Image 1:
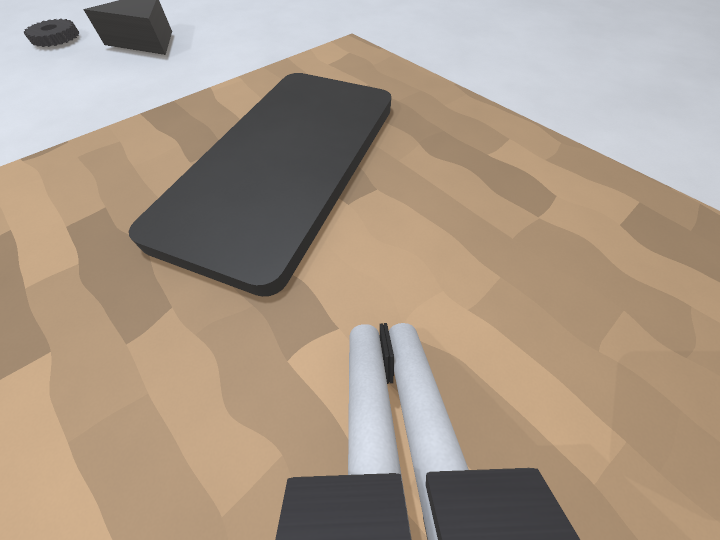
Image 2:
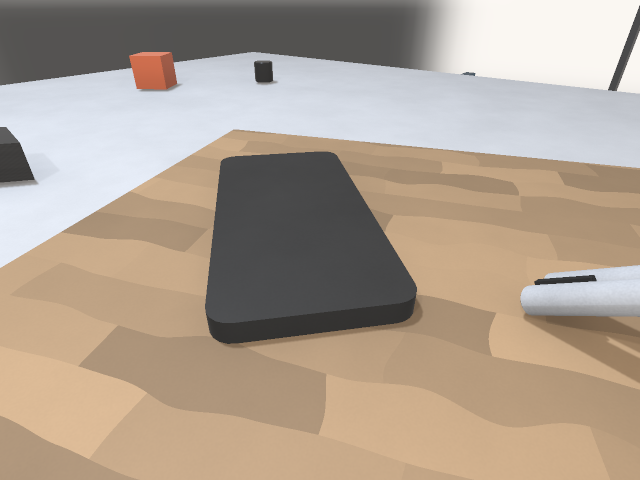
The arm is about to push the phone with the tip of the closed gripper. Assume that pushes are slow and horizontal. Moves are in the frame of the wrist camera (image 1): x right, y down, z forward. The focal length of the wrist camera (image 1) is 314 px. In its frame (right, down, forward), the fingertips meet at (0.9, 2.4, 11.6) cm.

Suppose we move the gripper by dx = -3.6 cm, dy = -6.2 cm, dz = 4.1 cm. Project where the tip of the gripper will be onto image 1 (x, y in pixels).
(304, 193)

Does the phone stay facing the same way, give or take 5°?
No.
